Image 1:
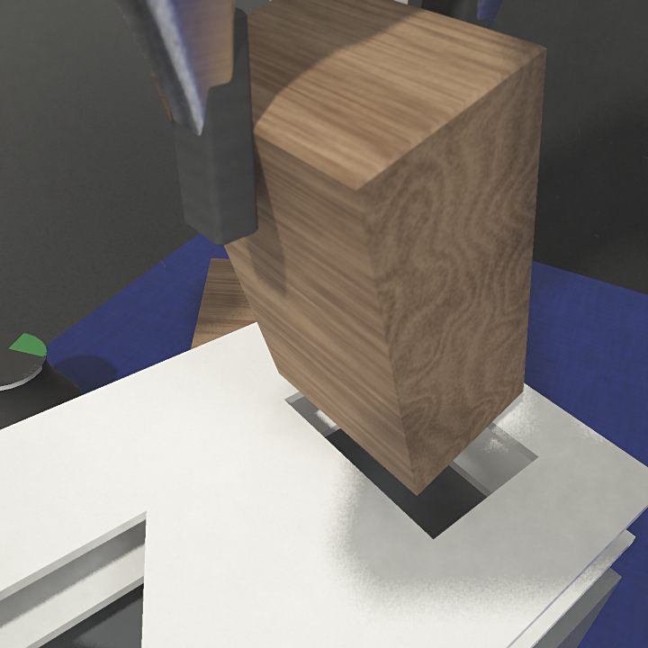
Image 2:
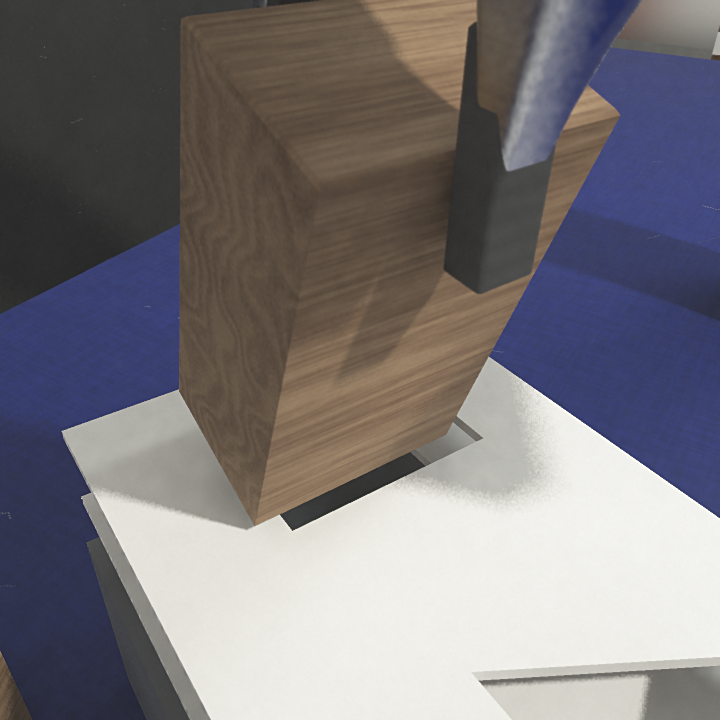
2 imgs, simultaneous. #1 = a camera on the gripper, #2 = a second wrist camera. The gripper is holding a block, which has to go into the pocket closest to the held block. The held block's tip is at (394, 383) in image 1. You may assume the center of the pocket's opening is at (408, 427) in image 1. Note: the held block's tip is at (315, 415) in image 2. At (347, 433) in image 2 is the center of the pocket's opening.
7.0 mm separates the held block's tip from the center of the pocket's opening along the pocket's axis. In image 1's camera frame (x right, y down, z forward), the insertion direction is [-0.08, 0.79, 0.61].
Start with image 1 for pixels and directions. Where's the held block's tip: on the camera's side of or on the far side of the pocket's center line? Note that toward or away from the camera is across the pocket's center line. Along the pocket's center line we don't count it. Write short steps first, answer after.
Image 1: lower end at (394, 383), pocket at (408, 427)
Image 2: lower end at (315, 415), pocket at (347, 433)
Let g be the gap along the axis, d the offset away from image 1's camera, and s the offset to the right in image 1
s ≈ -4.6 mm
In image 1 it looks 8.4 mm out along the axis: 0.71 g + 0.71 d + 0.02 s = 8.4
In image 2 it looks -6.3 mm across the axis (right is positive): -0.93 d + 0.36 s = -6.3
Solving: g = 7.0 mm, d = 5.0 mm
So: far side
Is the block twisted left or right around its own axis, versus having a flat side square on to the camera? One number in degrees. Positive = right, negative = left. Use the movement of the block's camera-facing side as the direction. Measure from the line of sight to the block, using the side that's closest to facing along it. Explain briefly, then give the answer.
Across its lower end, its midline runs from (344, 428) to (442, 340)
Square to the camera, that would run from (326, 396) to (464, 370)
So it's rolled about 36° right
So: 36
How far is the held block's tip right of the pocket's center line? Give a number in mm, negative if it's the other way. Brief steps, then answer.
Lower end at (394, 383), pocket at (408, 427)
Gap along the axis ≈ 7.0 mm
Pushed straight in, it lands at (390, 406)
Its miss has a component of 21.7 px left
Scale that way ≈ 4.69 px/mm
Offset = 21.7 / 4.69 = 4.6 mm
So: -4.6
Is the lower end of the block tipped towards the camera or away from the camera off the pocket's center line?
away
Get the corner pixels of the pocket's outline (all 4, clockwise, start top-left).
(283, 399), (389, 345), (538, 456), (433, 539)
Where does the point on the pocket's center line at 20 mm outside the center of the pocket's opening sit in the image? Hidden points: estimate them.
(424, 355)
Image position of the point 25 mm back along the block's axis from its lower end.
(379, 307)
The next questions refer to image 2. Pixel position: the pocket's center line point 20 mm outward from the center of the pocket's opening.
(346, 351)
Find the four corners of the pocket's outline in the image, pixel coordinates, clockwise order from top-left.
(213, 429), (388, 360), (483, 438), (292, 531)
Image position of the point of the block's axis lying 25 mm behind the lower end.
(336, 333)
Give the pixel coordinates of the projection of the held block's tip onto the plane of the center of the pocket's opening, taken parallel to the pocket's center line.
(316, 442)
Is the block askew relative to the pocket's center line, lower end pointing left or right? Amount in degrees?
10 degrees left
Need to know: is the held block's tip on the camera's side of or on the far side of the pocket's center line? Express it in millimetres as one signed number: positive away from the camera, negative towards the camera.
-2.4
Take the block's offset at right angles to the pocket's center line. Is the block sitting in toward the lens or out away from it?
in
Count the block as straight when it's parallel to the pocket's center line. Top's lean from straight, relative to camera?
18° toward the camera.
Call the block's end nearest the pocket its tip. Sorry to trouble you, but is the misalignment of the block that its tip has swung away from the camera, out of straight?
Yes
